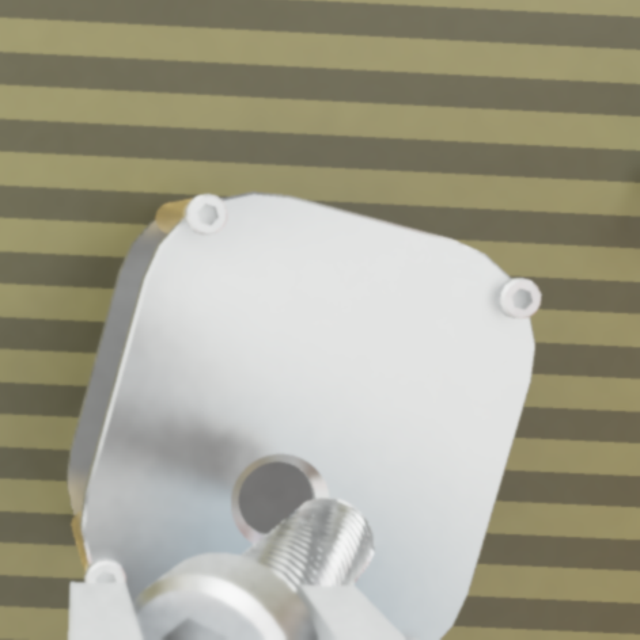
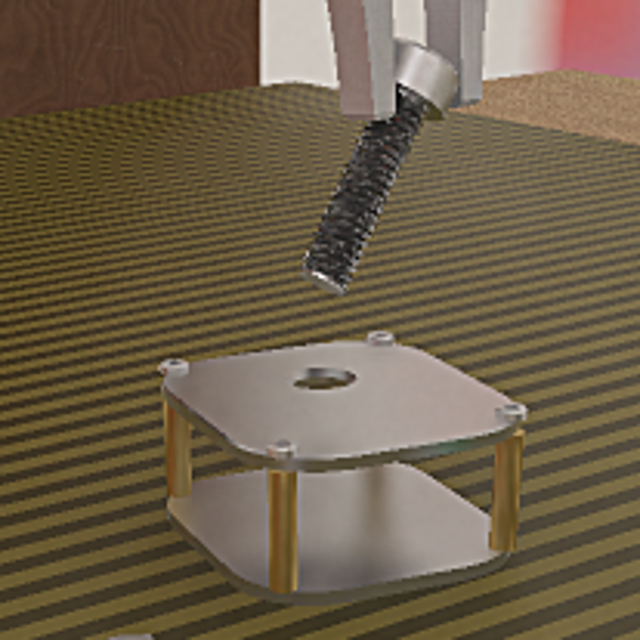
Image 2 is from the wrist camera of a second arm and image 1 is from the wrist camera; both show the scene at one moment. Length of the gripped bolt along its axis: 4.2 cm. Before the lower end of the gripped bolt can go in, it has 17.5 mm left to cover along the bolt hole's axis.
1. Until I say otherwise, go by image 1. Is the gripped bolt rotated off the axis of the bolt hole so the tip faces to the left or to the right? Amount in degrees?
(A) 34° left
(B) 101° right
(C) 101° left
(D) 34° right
D

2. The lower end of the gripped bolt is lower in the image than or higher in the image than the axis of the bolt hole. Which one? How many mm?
higher, 0.8 mm

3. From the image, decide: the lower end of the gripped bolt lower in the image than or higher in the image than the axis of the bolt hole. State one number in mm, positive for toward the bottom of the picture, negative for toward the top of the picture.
-0.8

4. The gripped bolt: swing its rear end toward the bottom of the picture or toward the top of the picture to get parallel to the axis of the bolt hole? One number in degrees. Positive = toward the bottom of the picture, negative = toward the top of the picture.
0

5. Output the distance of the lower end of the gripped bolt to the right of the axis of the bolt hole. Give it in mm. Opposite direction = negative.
0.8

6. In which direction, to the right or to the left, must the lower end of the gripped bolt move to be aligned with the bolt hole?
left
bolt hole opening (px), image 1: [280, 502]
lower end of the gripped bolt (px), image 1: [332, 537]
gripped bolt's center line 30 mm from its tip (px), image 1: [248, 623]
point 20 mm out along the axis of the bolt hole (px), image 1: [332, 550]
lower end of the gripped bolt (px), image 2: [320, 283]
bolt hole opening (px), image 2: [320, 378]
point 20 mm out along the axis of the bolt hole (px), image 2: [321, 267]
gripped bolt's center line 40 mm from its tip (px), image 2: [418, 68]
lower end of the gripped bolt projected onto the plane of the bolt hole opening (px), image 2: [320, 380]
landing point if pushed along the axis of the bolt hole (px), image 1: [286, 496]
